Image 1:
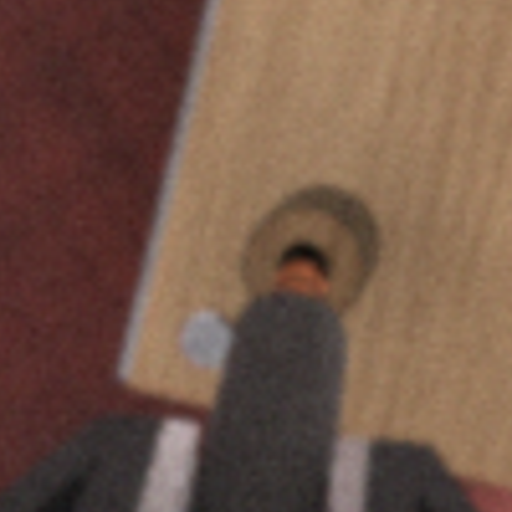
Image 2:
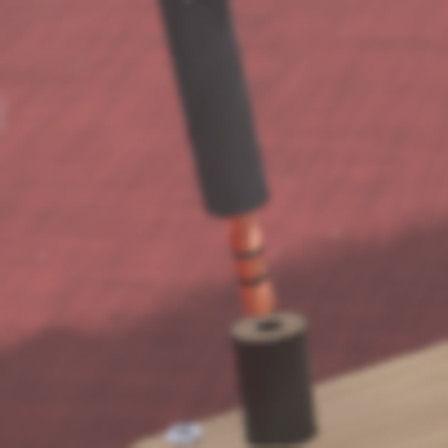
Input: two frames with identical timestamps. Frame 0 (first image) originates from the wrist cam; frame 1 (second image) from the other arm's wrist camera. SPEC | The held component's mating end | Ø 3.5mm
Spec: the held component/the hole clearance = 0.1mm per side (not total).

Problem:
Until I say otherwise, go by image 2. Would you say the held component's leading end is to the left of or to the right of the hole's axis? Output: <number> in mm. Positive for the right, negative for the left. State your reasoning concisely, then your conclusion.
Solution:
Tip at x=260, y=311, hole at x=268, y=326
Gap along the axis ≈ 2.1 mm
Pushed straight in, it lands at x=262, y=328
Its miss has a component of 6.1 px to the left
Scale that way ≈ 8.6 px/mm
Offset = 6.1 / 8.6 = 0.7 mm
Final answer: -0.7

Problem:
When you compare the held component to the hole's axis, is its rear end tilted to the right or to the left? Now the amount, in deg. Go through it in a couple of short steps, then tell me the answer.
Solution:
Tip at x=260, y=311
30 mm back along its center line: x=208, y=71
If it were straight, that would be at x=230, y=57
The difference has a component of 22.6 px to the left
At about 9.03 px/mm, that's 22.6 / 9.03 = 2.5 mm
Its rear end leans asin(2.5 / 30) = 5° that way, so its tip points to the right
Final answer: Left, 5°

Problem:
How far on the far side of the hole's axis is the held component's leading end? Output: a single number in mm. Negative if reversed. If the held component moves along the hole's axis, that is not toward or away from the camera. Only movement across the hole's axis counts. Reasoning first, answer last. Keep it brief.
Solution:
Tip at x=260, y=311, hole at x=268, y=326
Gap along the axis ≈ 2.1 mm
Pushed straight in, it lands at x=262, y=328
Its miss has a component of 1.6 px nearer to the camera
Scale that way ≈ 2.84 px/mm
Offset = 1.6 / 2.84 = 0.6 mm
Final answer: -0.6

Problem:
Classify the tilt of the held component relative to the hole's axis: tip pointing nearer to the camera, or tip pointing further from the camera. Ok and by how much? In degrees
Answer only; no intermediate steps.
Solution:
Further, 8°
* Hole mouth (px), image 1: x=303, y=267
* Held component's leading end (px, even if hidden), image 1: x=299, y=283
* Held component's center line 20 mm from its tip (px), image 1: x=283, y=377
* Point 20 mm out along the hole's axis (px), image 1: x=270, y=309
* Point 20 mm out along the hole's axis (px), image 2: x=248, y=160
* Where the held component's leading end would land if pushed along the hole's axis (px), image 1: x=303, y=279

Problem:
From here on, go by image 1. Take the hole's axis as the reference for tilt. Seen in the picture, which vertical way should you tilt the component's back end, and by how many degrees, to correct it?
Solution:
Up, 9°

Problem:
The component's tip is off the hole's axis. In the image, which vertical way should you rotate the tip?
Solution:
Down
